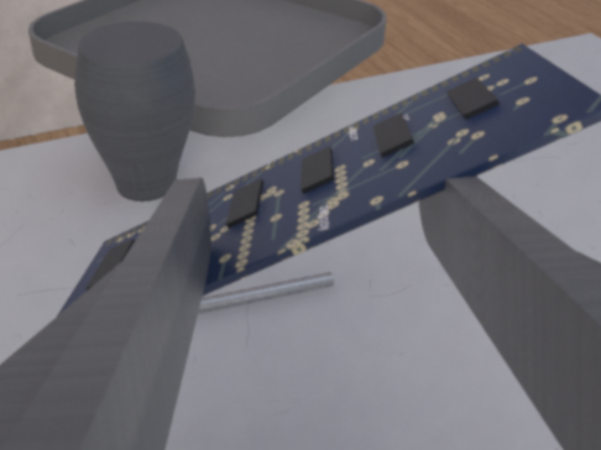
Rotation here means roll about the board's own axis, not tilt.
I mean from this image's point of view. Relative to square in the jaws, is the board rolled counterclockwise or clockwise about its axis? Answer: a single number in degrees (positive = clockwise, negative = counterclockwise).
-23
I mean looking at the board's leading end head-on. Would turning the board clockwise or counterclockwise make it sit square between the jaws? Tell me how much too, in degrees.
23° counterclockwise
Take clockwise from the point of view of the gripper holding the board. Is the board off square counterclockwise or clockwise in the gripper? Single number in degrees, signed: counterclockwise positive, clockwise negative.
23
